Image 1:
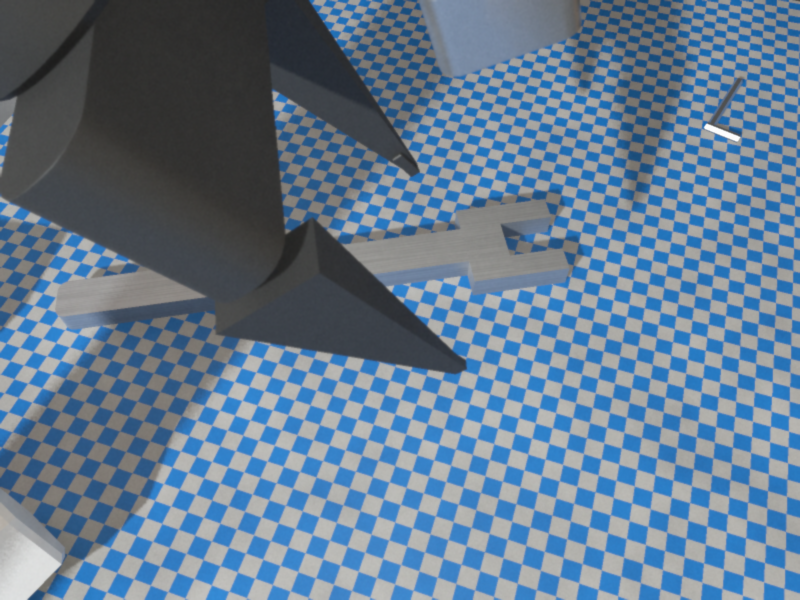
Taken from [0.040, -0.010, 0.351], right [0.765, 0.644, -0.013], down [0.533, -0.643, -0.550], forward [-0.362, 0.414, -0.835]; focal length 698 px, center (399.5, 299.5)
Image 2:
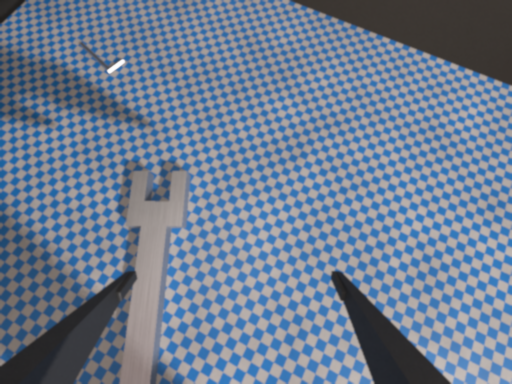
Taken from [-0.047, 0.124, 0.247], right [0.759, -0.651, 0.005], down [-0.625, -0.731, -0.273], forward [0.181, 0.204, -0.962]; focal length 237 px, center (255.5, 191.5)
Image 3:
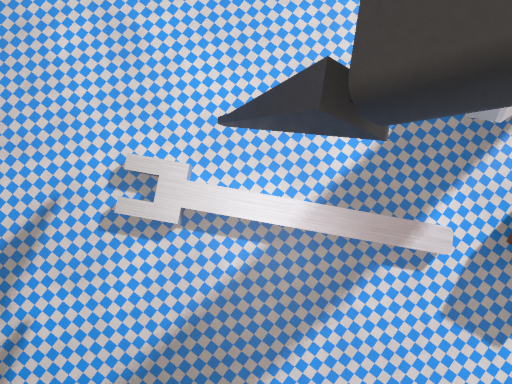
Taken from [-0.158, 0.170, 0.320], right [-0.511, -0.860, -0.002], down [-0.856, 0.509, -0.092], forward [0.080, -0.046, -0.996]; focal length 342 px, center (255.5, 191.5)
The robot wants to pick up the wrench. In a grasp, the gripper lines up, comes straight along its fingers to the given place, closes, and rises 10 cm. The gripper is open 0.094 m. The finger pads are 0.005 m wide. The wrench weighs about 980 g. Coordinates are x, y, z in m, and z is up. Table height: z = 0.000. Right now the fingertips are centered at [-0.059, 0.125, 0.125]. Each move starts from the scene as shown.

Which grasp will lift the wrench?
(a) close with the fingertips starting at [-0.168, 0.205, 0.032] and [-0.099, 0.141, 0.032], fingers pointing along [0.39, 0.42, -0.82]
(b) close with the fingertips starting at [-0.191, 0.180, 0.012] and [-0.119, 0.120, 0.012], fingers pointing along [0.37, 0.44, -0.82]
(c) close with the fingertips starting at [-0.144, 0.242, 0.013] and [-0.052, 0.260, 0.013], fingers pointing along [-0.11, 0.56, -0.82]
(b)

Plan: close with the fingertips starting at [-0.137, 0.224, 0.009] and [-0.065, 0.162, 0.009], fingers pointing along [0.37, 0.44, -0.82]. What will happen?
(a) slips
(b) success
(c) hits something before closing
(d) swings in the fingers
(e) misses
d

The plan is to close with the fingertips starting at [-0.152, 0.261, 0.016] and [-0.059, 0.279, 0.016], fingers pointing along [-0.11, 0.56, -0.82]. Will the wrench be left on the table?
Yes

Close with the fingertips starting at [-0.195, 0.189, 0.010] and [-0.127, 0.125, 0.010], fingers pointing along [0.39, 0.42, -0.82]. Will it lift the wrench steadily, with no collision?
Yes

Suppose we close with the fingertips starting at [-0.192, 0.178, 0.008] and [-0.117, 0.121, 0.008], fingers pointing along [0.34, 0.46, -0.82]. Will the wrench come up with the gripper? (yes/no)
yes
